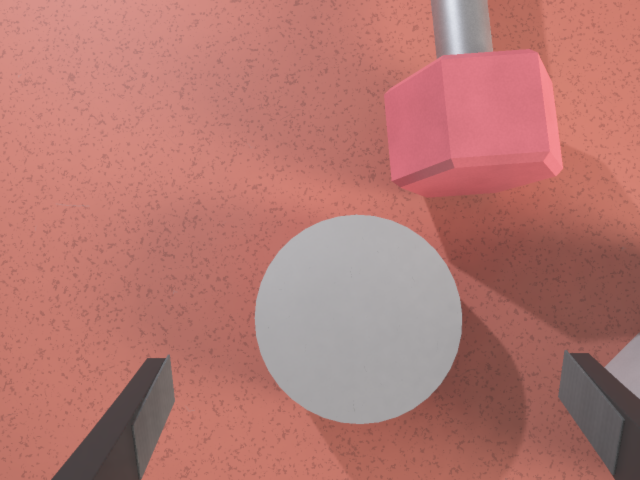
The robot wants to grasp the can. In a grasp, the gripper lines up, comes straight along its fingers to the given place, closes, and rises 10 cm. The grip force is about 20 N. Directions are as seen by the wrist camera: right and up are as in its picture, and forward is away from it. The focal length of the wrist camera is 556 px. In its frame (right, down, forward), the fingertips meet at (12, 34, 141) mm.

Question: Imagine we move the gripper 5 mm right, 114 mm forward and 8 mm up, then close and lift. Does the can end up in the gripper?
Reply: Yes

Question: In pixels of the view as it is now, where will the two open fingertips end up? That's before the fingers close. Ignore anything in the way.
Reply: (248, 299) and (463, 296)

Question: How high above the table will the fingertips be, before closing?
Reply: 9 mm

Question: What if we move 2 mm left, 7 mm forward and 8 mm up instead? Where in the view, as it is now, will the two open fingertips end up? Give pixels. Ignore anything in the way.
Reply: (172, 340) and (540, 336)

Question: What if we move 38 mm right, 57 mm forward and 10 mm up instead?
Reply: (322, 310) and (598, 307)

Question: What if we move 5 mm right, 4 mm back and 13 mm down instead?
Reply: (187, 434) and (586, 429)

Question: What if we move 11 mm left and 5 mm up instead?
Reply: (128, 358) and (516, 354)

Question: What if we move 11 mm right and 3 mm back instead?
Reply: (214, 380) and (610, 376)

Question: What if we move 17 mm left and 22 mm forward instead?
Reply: (135, 359) and (470, 355)

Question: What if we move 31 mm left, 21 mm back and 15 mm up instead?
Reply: (3, 332) and (458, 327)
